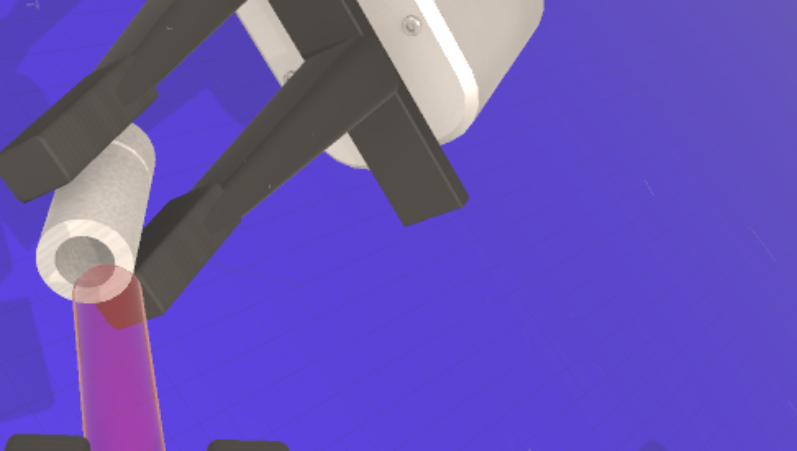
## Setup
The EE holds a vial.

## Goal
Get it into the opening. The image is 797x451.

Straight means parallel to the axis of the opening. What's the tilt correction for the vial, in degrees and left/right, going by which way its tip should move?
12° right

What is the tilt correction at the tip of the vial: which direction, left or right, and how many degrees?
Right, 12°

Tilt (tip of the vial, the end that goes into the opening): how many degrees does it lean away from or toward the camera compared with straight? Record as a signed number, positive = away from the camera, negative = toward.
-2°

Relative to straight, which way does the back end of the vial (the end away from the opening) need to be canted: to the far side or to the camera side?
Camera side

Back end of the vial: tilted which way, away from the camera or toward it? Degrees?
Away from the camera, 2°

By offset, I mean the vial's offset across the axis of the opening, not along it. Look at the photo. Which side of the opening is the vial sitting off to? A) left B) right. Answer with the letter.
B

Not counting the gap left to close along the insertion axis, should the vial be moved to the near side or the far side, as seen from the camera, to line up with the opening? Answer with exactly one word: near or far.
far

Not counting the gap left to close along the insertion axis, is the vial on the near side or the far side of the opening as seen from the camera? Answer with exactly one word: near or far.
near

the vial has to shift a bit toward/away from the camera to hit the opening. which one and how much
away, 22 mm
